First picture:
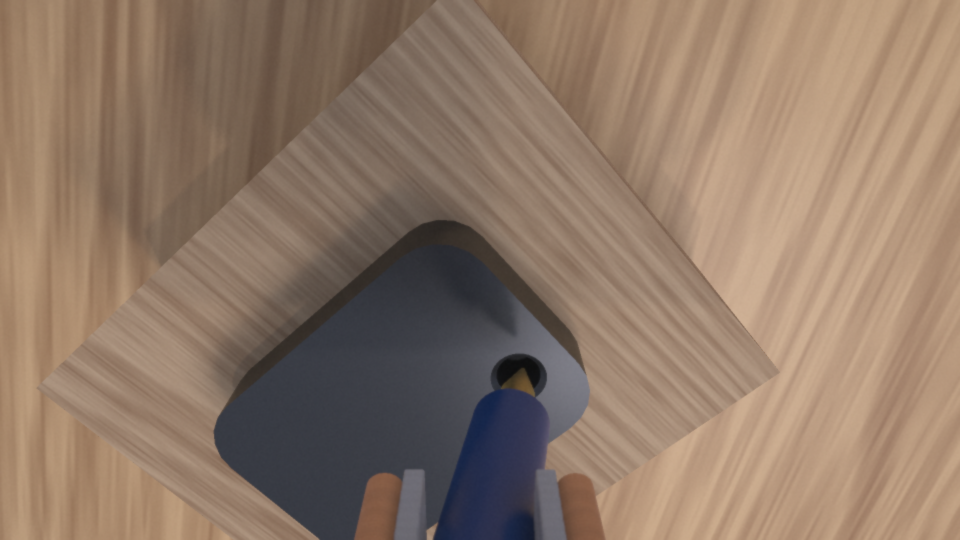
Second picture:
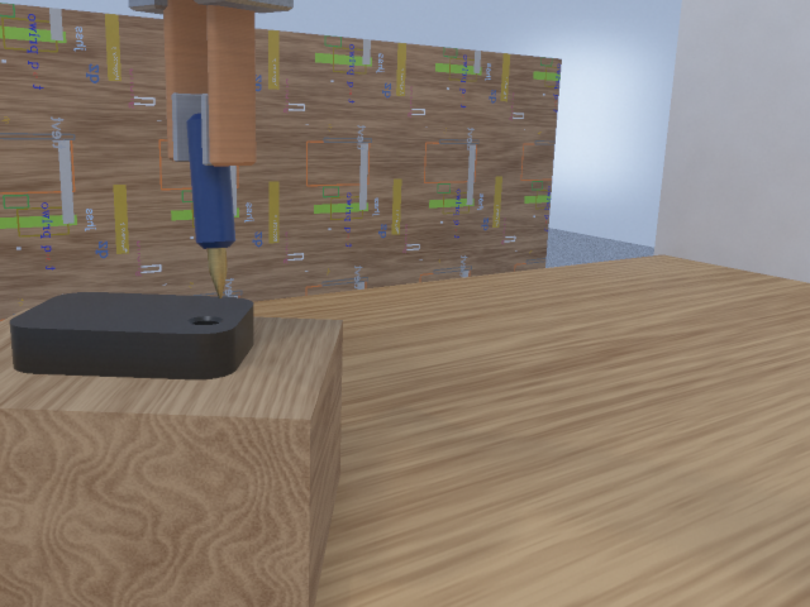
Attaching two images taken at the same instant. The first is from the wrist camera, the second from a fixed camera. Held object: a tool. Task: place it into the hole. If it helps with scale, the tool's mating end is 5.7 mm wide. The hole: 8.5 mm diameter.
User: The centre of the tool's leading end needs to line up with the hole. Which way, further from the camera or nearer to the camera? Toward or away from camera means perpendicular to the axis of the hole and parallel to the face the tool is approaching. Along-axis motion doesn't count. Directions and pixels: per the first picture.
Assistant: Further
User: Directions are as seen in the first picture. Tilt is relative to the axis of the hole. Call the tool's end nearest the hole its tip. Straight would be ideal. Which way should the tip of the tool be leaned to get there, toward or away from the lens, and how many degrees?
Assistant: Toward the lens, 3.6°
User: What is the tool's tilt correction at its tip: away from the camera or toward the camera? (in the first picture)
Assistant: The tip needs 3.6° toward the camera.
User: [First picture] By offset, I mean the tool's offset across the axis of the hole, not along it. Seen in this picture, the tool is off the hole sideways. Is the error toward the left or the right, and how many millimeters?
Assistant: Toward the right, 0.9 mm
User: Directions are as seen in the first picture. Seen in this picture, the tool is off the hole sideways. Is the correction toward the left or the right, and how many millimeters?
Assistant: Toward the left, 0.9 mm
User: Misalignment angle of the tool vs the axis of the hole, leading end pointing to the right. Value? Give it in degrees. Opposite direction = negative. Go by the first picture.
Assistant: 8.9
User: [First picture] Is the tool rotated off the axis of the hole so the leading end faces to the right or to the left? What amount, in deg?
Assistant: Right, 8.9°
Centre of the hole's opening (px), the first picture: (518, 378)
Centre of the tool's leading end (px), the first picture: (522, 370)
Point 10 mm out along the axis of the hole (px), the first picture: (521, 407)
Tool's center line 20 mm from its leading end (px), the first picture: (509, 431)
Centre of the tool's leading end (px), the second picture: (220, 298)
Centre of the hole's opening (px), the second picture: (205, 320)
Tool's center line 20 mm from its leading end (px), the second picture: (215, 234)
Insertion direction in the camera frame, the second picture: [-0.04, 0.97, 0.23]
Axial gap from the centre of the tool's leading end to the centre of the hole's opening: 6.3 mm
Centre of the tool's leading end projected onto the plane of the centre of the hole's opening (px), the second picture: (220, 317)
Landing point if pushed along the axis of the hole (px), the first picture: (520, 353)
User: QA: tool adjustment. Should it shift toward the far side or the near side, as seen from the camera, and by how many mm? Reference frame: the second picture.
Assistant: Near side, 2.9 mm
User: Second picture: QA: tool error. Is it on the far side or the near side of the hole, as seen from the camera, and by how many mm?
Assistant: Far side, 2.9 mm
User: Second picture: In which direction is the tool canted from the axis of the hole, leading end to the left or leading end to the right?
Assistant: Right
